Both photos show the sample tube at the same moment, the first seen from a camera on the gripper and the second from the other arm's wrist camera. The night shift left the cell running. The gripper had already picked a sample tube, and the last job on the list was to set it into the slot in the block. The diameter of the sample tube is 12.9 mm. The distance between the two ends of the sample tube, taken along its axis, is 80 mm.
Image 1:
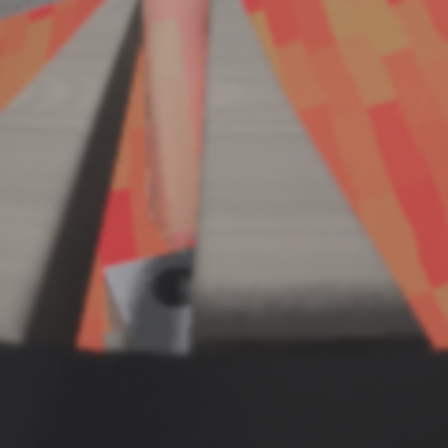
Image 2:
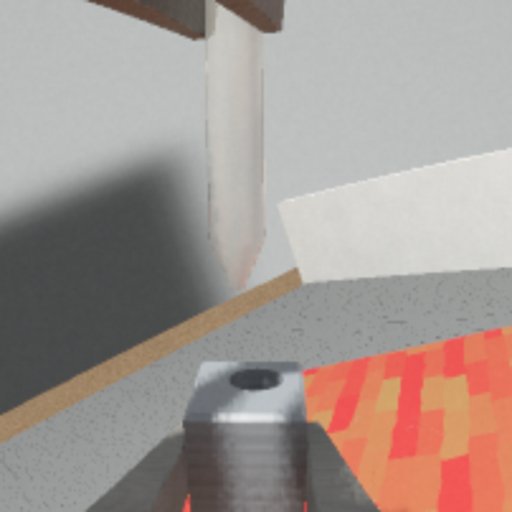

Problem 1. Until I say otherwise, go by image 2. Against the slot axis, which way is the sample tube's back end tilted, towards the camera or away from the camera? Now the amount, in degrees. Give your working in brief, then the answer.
If it were straight, the sample tube would be seen about 75° from end-on
It's seen about 75° from end-on
Its back end leans 75 - 75 = 0°
Answer: 0°

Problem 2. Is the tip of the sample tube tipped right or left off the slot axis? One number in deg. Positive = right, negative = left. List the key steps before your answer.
Tip at [237, 288]
50 mm back along its center line: [234, 70]
If it were straight, that would be at [234, 70]
The difference has a component of 0.0 px left
At about 4.53 px/mm, that's 0.0 / 4.53 = 0.0 mm
Its back end leans asin(0.0 / 50) = 0° that way
Answer: 0

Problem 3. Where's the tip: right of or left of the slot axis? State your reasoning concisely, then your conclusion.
Tip at [237, 288], slot at [256, 379]
Gap along the axis ≈ 27.3 mm
Pushed straight in, it lands at [240, 395]
Its miss has a component of 16.2 px left
Scale that way ≈ 3.89 px/mm
Offset = 16.2 / 3.89 = 4.2 mm
Answer: Left

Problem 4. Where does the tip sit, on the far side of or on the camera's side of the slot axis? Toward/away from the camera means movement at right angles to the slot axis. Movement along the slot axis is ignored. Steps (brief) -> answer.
Image 2: tip at [237, 288], slot at [256, 379]
Image 1: tip at [178, 247], slot at [179, 286]
Let g be the gap along the axis, d the offset away from image 2's camera, and s the offset to the right in image 2
s ≈ -4.2 mm
In image 2 it looks 21.1 mm out along the axis: 0.92 g + 0.4 d + 0.01 s = 21.1
In image 1 it looks 9.2 mm out along the axis: 0.64 g + 0.71 d + 0.29 s = 9.2
Solving: g = 27.3 mm, d = -9.9 mm
Answer: Camera's side
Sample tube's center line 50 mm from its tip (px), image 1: [176, 76]
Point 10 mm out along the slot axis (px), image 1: [179, 262]
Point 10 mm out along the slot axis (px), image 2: [255, 343]
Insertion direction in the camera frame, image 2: [0.01, 0.94, 0.33]
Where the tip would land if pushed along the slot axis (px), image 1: [179, 318]
